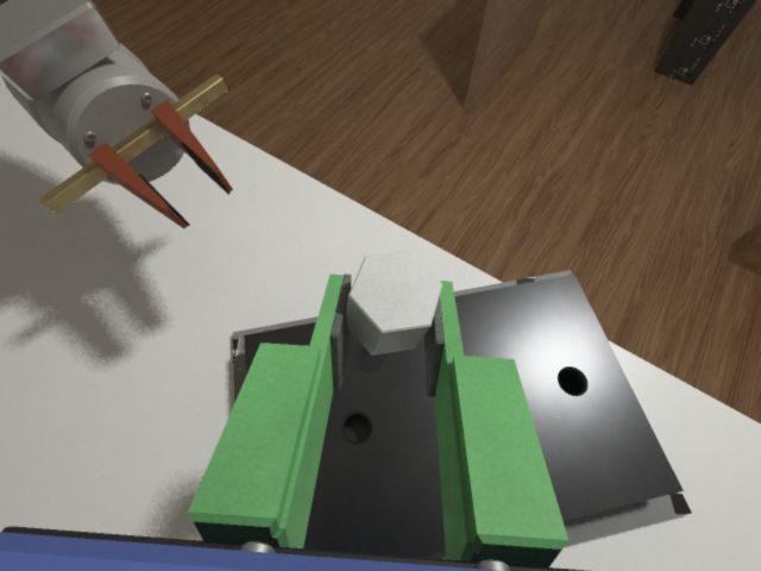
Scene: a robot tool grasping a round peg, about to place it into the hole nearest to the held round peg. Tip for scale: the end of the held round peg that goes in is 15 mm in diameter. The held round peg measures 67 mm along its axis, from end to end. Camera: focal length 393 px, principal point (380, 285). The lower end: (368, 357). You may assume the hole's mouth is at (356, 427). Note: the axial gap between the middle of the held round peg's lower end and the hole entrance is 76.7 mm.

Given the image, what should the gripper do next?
Tilt the round peg's top 8° to the left, pivoting on its lower end. Move the round peg 8.3 mm to the left and 17.8 mm toward the bottom of the picture. Then push it straight in.

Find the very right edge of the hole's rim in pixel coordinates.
(370, 427)

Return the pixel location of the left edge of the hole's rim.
(342, 427)

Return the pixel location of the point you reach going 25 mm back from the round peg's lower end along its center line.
(376, 338)

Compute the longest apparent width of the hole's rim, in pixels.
29

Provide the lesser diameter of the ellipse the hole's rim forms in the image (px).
27

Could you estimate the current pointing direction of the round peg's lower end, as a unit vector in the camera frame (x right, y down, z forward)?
[-0.15, 0.45, 0.88]

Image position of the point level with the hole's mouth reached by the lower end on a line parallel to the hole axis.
(370, 396)
